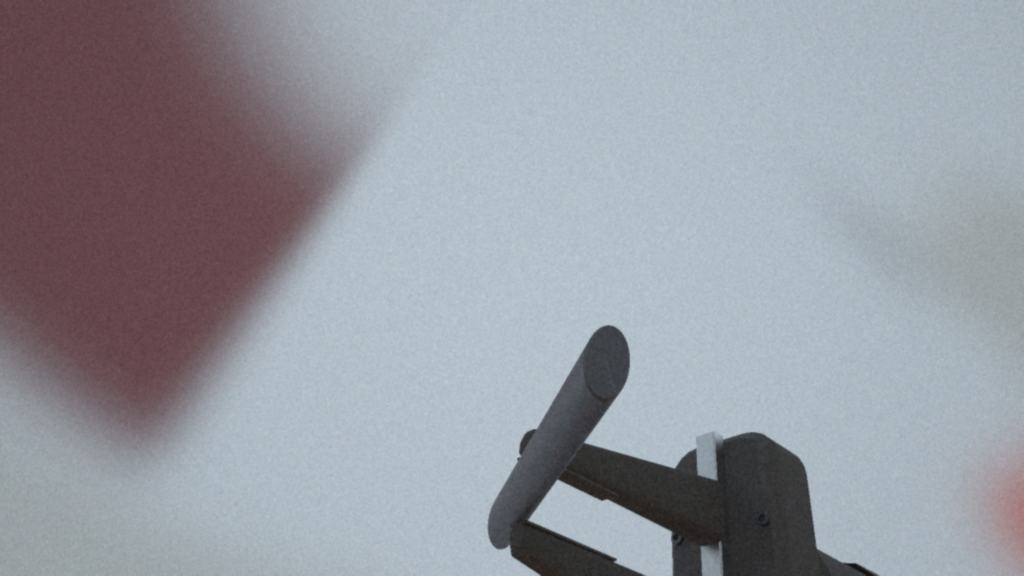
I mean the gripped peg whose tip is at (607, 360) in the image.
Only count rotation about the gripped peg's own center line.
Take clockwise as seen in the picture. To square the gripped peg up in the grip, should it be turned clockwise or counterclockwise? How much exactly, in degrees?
counterclockwise, 7°

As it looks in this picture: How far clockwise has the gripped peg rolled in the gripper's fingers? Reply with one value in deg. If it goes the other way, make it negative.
+7

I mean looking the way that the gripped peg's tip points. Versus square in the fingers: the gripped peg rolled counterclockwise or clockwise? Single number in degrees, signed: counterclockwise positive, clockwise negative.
+7
